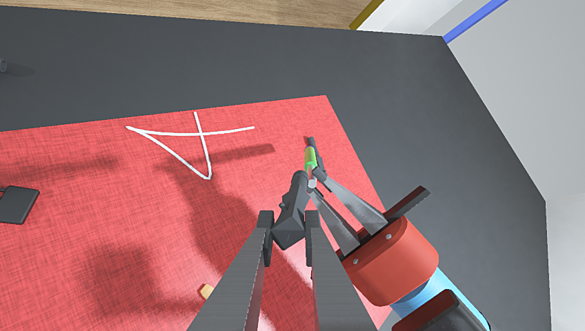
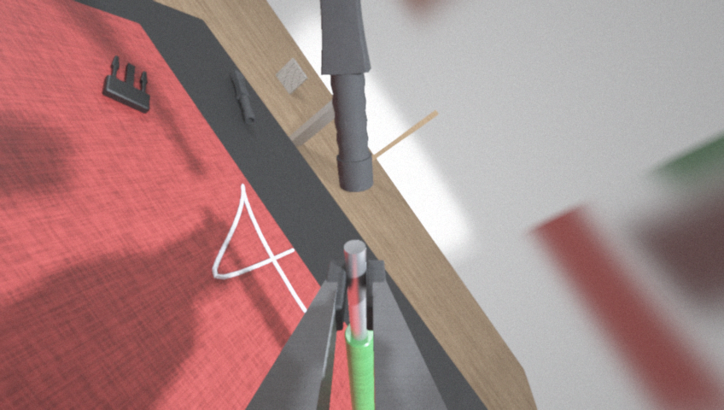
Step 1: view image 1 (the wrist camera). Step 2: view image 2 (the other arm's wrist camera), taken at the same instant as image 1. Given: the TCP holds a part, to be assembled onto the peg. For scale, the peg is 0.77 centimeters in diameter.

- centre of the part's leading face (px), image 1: (300,177)
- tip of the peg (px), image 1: (312,183)
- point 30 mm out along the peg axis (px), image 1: (313,197)
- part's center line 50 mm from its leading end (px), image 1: (294,205)
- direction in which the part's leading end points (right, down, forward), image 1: [0.11, -0.26, 0.96]
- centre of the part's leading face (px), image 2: (356,184)
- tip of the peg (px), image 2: (354,246)
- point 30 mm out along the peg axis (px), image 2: (350,170)
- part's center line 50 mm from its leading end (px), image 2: (342,24)
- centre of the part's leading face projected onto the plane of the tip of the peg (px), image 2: (358,223)
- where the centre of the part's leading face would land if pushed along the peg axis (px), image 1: (301,171)

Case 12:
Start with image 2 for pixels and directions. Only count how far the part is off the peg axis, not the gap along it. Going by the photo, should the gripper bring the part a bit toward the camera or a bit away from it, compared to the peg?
A bit toward the camera, 13.9 mm.

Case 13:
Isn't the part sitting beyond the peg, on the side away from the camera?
Yes

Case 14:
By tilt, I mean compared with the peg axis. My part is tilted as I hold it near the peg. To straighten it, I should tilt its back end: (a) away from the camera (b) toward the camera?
b

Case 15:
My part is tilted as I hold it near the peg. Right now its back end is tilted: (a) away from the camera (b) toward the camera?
a

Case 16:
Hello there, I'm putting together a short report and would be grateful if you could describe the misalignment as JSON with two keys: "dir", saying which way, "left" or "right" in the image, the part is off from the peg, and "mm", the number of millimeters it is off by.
{"dir": "right", "mm": 1.7}

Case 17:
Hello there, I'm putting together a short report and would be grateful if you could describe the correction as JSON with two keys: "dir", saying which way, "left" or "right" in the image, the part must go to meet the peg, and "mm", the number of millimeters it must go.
{"dir": "left", "mm": 1.7}

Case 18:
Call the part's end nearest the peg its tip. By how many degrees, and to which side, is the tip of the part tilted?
2° to the right

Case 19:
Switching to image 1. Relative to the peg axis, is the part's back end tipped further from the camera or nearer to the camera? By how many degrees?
0°
